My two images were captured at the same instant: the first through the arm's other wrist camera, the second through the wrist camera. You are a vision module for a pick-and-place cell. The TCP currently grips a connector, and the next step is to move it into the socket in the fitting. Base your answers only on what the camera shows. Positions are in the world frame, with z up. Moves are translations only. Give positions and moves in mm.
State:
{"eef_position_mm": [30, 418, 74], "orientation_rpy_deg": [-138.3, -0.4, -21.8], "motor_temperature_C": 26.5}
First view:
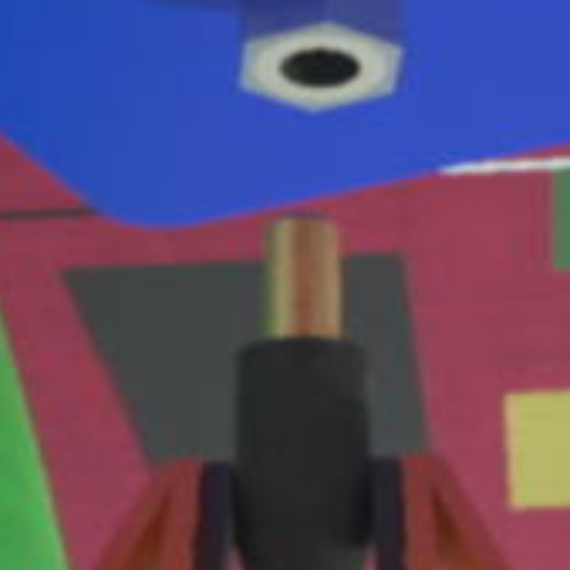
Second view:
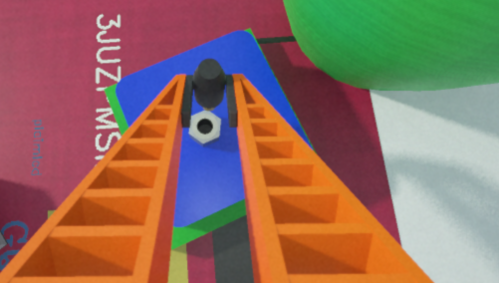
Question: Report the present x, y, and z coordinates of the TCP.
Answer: [30, 418, 74]

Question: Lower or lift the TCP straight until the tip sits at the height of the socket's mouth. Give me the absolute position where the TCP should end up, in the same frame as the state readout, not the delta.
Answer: [30, 418, 64]
